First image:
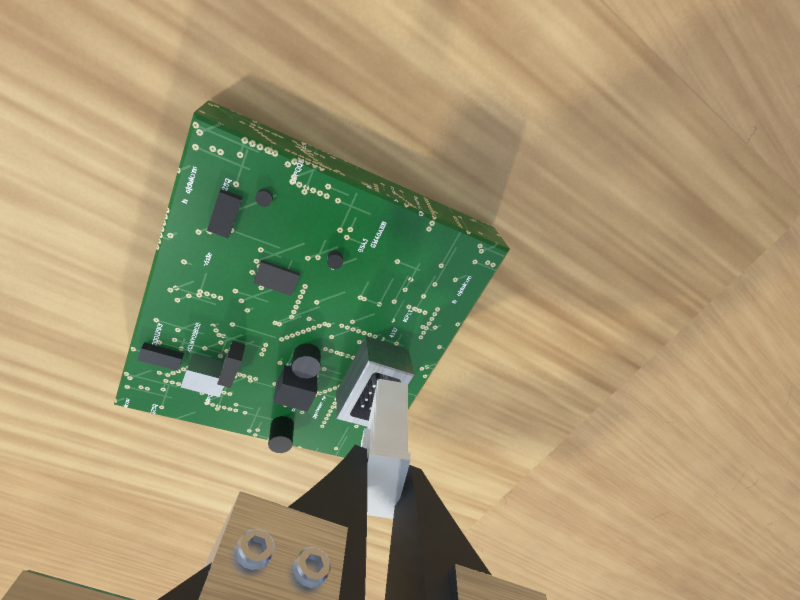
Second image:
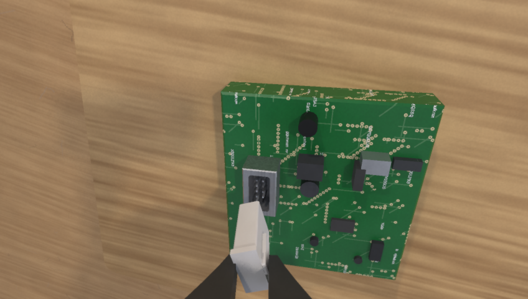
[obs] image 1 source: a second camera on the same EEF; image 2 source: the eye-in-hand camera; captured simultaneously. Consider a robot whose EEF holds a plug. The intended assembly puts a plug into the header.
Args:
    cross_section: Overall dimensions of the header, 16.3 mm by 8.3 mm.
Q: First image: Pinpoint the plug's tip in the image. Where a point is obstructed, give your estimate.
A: (387, 405)

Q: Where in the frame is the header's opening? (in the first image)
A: (375, 398)

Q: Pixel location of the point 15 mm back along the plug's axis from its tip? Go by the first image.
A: (384, 450)

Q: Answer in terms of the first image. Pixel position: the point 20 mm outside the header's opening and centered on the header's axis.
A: (382, 457)

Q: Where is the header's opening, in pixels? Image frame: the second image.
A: (259, 193)

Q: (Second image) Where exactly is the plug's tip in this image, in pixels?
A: (254, 218)

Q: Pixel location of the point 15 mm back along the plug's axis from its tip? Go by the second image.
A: (252, 247)

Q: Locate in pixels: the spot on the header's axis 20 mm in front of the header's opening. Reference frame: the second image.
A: (247, 228)

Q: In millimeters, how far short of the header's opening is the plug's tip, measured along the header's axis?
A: 8.3 mm

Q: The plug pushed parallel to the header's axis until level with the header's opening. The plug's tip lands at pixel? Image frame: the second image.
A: (258, 205)

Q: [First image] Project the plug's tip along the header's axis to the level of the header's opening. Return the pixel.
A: (384, 383)

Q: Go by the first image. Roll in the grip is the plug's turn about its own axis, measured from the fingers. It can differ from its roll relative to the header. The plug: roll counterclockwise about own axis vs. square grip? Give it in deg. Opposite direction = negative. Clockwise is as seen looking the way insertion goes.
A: +15

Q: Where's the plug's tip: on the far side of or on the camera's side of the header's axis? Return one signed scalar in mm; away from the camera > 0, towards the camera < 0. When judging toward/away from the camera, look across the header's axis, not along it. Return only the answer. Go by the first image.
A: -4.6

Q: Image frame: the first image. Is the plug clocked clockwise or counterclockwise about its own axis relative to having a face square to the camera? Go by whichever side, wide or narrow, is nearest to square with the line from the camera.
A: Clockwise

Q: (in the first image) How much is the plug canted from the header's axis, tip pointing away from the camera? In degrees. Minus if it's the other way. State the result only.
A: +4

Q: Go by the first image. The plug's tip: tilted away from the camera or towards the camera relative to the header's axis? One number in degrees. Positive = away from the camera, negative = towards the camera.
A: +4

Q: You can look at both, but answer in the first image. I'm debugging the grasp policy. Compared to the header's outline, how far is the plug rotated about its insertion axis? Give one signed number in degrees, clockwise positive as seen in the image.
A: -15°

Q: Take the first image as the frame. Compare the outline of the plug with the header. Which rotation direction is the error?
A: Counterclockwise

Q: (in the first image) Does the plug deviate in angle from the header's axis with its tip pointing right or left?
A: Right

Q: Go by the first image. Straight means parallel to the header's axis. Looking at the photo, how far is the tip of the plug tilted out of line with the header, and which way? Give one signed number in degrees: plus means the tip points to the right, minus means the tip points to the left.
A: 8°

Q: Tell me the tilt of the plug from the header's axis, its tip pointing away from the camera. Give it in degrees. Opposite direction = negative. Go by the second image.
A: +2

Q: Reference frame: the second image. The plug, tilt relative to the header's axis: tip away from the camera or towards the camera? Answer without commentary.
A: Away

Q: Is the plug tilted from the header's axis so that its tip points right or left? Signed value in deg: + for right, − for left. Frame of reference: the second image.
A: -9
